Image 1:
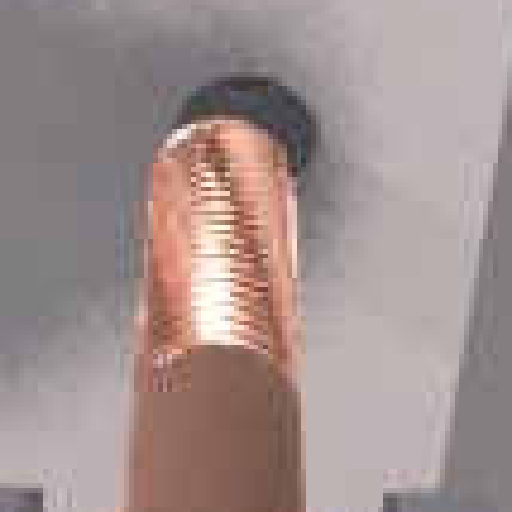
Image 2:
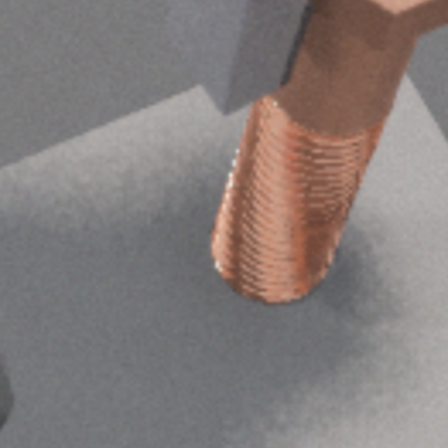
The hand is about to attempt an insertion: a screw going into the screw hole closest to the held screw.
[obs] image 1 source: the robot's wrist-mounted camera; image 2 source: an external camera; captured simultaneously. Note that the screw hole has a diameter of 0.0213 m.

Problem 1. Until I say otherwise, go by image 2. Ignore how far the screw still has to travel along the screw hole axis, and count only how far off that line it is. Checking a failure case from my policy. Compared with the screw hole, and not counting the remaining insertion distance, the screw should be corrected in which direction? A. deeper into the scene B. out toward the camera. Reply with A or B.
A
